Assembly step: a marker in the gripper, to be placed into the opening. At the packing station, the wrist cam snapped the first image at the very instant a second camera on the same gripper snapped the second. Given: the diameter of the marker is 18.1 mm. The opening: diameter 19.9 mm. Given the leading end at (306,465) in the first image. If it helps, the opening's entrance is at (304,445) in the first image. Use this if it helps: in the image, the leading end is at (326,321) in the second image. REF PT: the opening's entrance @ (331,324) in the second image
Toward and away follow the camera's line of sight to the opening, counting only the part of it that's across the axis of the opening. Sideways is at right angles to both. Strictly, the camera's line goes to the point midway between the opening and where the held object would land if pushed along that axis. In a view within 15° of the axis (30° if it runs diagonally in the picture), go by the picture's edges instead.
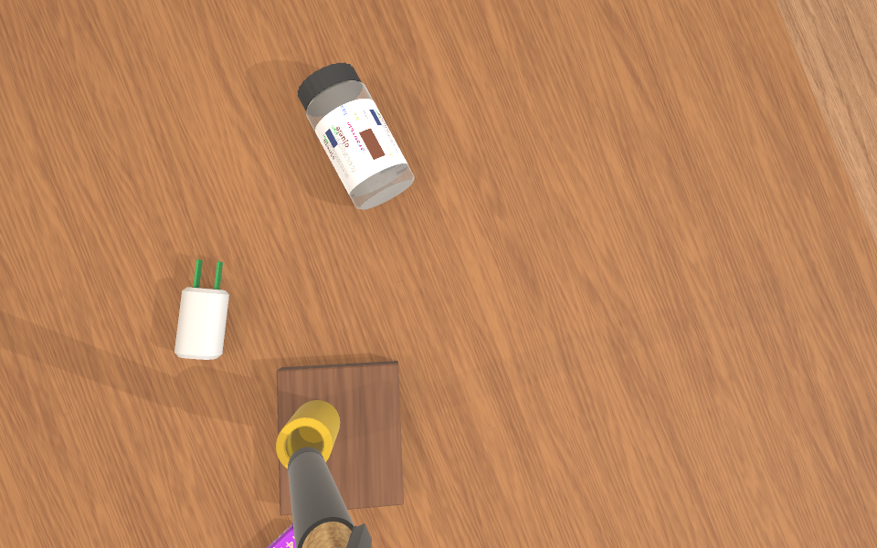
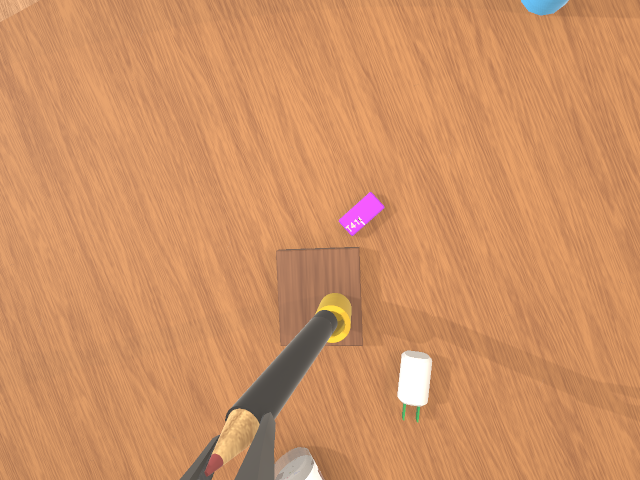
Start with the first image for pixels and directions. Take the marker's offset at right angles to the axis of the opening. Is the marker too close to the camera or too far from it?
Too far
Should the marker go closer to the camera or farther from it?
Closer
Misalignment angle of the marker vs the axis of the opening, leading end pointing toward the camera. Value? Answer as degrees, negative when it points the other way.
-11
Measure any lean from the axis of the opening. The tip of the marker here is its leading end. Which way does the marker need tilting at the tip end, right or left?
Right
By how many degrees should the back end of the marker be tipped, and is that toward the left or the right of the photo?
8°, toward the left.
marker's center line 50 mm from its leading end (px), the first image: (313,490)
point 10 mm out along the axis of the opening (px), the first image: (300,451)
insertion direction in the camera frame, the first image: [-0.11, 0.06, 0.99]
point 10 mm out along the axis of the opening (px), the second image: (330,328)
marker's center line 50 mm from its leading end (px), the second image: (301,352)
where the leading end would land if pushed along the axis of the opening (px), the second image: (327,316)
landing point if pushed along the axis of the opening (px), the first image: (309,457)
